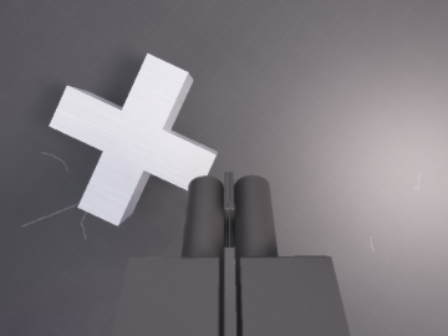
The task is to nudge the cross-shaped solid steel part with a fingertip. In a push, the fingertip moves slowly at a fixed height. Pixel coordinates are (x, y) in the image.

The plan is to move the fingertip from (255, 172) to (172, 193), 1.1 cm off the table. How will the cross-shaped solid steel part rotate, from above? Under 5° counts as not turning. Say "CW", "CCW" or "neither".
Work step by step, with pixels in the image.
In the image, it goes mostly left.
The center of mass is at (139, 139).
The push's line passes below the center of mass.
Pushing left, below the center of mass, turns it clockwise.
Answer: CW
